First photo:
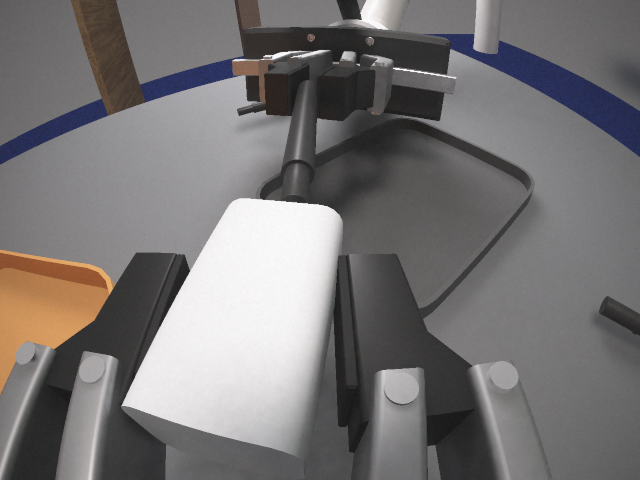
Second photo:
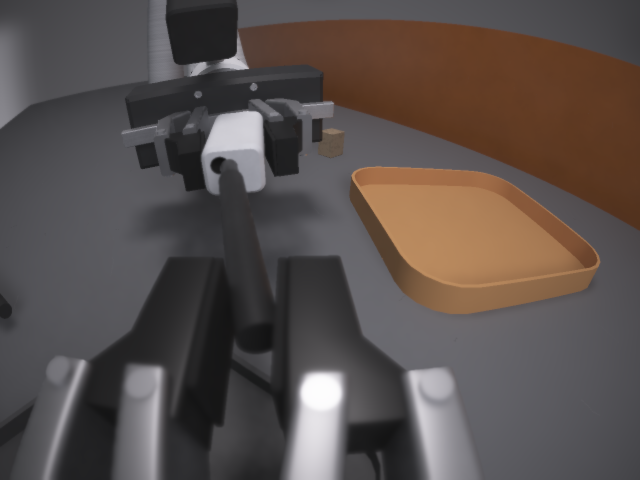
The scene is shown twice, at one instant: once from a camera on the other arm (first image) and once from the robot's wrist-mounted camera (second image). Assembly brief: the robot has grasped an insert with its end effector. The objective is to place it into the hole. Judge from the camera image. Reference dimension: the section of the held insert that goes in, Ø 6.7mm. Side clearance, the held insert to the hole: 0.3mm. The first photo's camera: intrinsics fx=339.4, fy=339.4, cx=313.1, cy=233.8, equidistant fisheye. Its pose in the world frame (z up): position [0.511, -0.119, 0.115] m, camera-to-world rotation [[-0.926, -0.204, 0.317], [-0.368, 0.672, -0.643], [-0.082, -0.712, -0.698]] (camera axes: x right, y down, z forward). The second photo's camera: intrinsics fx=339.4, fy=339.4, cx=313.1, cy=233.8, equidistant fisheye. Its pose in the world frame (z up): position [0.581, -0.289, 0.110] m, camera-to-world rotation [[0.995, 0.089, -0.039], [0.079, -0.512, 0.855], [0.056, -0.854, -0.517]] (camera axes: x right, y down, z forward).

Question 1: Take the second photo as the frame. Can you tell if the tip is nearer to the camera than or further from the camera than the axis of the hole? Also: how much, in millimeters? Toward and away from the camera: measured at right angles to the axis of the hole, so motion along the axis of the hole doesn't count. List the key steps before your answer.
The second photo: tip at (229, 166), hole at (219, 165)
The first photo: tip at (293, 206), hole at (308, 229)
Let g be the gap along the axis, d the offset away from the second photo's camera, and s the offset to the right in the second photo
s ≈ 3.6 mm
In the second photo it looks -0.4 mm out along the axis: 0.44 g + 0.9 d - 0.03 s = -0.4
In the first photo it looks 4.1 mm out along the axis: 0.64 g - 0.66 d - 0.39 s = 4.1
Solving: g = 5.5 mm, d = -3.0 mm
Answer: 3.0 mm nearer
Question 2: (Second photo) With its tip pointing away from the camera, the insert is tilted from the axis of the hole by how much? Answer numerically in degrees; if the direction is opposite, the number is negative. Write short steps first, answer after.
Tip at (229, 166)
50 mm back along its center line: (240, 239)
If it were straight, that would be at (215, 250)
The difference has a component of 14.0 px nearer to the camera
At about 3.05 px/mm, that's 14.0 / 3.05 = 4.6 mm
Its tail end leans asin(4.6 / 50) = 5° that way, so its tip points further from the camera
Answer: 5
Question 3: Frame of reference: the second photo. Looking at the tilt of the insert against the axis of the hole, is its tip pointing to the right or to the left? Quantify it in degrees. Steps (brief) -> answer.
Tip at (229, 166)
50 mm back along its center line: (240, 239)
If it were straight, that would be at (215, 250)
The difference has a component of 22.0 px to the right
At about 3.85 px/mm, that's 22.0 / 3.85 = 5.7 mm
Its tail end leans asin(5.7 / 50) = 7° that way, so its tip points to the left
Answer: 7° left
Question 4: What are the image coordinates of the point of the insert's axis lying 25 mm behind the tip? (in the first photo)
(300, 152)
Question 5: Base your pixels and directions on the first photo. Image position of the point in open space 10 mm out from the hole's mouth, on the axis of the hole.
(315, 203)
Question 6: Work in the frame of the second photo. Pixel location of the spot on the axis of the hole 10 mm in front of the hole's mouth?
(217, 177)
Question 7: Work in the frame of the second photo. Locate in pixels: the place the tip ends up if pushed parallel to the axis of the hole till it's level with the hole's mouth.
(230, 160)
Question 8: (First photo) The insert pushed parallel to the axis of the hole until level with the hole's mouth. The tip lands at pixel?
(288, 220)
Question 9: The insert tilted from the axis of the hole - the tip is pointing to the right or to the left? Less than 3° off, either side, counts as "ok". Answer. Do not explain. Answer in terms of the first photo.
Right
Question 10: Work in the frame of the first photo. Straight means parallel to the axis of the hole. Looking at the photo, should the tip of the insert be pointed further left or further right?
It should be pointed further left.
